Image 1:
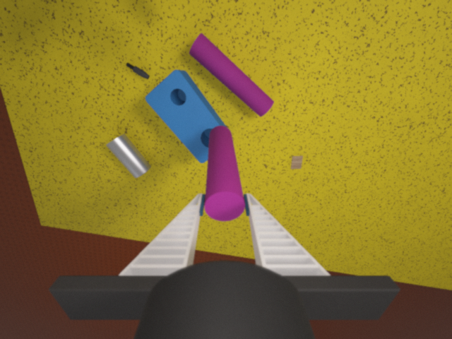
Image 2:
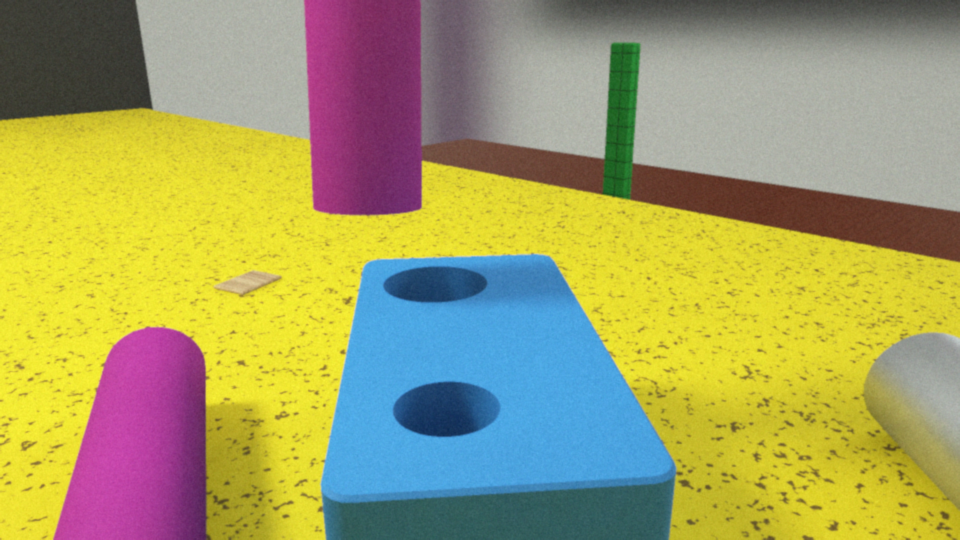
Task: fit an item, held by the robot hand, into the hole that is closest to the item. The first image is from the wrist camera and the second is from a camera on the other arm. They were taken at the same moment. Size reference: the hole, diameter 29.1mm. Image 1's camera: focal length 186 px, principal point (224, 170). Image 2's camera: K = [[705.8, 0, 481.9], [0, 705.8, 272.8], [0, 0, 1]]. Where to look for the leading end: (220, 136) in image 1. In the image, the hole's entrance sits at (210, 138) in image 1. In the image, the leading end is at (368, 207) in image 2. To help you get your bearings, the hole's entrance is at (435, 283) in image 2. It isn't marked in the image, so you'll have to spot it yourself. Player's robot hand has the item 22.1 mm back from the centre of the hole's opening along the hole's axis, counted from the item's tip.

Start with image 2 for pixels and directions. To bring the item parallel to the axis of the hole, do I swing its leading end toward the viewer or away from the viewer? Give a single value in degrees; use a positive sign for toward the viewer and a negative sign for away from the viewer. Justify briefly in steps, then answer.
If it were straight, the item would be seen about 76° from end-on
It's seen about 82° from end-on
Its back end leans 82 - 76 = 6° away from the viewer, so its leading end points toward the viewer
So: -6

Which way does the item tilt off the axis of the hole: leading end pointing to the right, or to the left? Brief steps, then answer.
Leading end at (368, 207)
30 mm back along its center line: (365, 91)
If it were straight, that would be at (361, 91)
The difference has a component of 3.4 px to the right
At about 3.97 px/mm, that's 3.4 / 3.97 = 0.9 mm
Its back end leans asin(0.9 / 30) = 2° that way, so its leading end points to the left
So: left
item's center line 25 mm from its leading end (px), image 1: (221, 144)
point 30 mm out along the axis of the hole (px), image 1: (209, 145)
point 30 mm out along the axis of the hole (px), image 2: (432, 177)
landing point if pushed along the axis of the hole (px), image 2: (372, 284)
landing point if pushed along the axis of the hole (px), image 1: (220, 131)

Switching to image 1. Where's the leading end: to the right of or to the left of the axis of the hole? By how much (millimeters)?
right, 12.6 mm

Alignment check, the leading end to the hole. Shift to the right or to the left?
left
